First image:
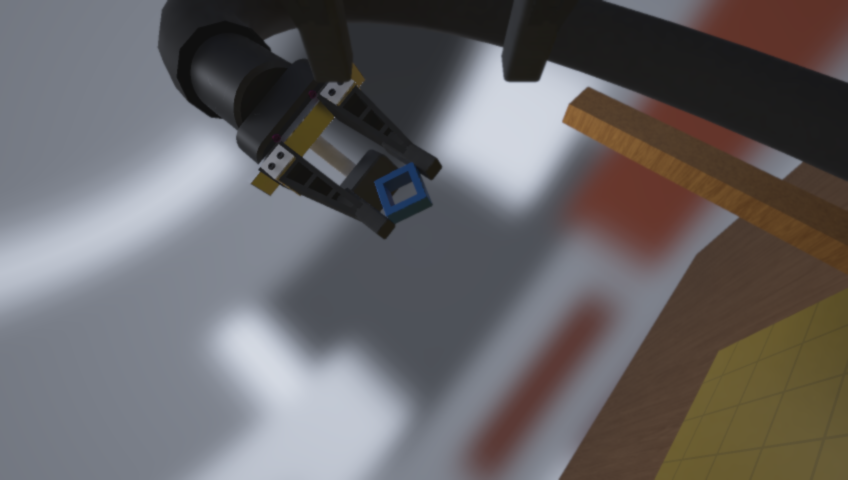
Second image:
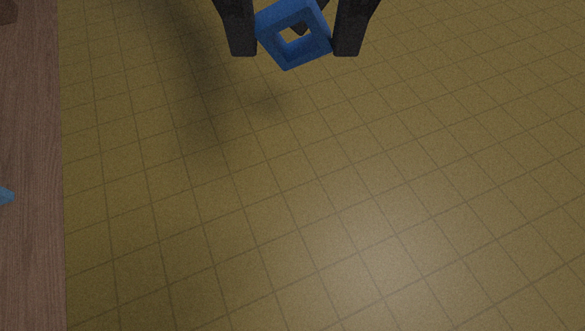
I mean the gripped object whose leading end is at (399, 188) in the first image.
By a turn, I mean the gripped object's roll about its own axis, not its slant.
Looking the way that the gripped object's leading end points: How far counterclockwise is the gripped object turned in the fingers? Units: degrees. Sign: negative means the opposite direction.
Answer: 29

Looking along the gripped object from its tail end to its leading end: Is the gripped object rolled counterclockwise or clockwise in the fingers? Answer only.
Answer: counterclockwise

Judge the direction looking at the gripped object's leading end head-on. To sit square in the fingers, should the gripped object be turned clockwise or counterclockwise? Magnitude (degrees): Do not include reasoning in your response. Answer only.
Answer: counterclockwise, 29°

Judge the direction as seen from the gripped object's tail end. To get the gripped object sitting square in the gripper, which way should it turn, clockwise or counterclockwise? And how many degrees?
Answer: clockwise, 29°

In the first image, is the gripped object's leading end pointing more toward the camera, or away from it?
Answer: toward
